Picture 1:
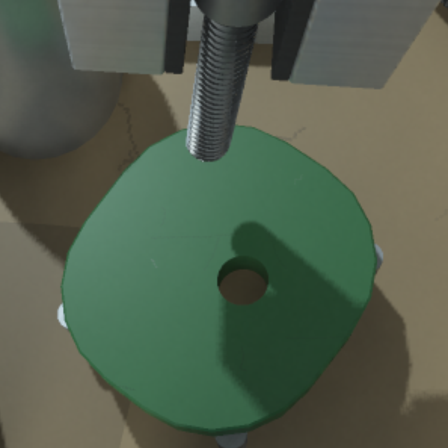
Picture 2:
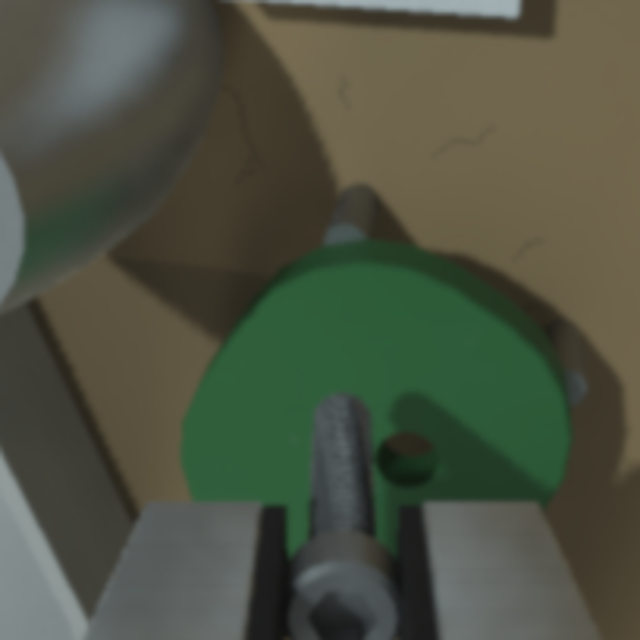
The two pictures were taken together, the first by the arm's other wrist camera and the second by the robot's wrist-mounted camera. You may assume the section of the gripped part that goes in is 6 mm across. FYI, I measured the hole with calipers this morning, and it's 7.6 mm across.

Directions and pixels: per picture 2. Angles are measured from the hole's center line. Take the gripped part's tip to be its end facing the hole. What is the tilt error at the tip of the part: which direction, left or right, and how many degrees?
Left, 6.0°
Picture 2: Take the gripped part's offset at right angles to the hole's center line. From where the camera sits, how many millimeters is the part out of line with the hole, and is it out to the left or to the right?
7.8 mm, to the left
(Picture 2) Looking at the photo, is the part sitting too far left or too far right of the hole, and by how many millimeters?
Too far left, 7.8 mm
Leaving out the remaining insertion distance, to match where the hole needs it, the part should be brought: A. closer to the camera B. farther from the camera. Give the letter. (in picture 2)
B
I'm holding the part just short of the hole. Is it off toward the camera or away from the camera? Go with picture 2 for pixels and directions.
It's off toward the camera.
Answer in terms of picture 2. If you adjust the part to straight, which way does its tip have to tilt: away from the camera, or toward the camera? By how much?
Toward the camera, 5.9 degrees
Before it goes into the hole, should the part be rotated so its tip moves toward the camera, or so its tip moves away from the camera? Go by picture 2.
It should be rotated so its tip moves toward the camera.
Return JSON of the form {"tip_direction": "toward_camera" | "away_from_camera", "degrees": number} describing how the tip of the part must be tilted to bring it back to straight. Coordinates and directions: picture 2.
{"tip_direction": "toward_camera", "degrees": 5.9}
